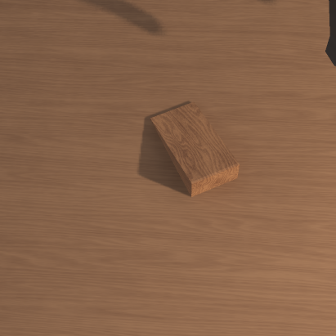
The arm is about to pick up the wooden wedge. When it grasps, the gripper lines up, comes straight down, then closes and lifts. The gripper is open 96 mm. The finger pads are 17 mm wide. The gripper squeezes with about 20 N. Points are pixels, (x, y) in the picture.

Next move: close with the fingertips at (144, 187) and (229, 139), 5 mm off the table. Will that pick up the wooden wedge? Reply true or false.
true
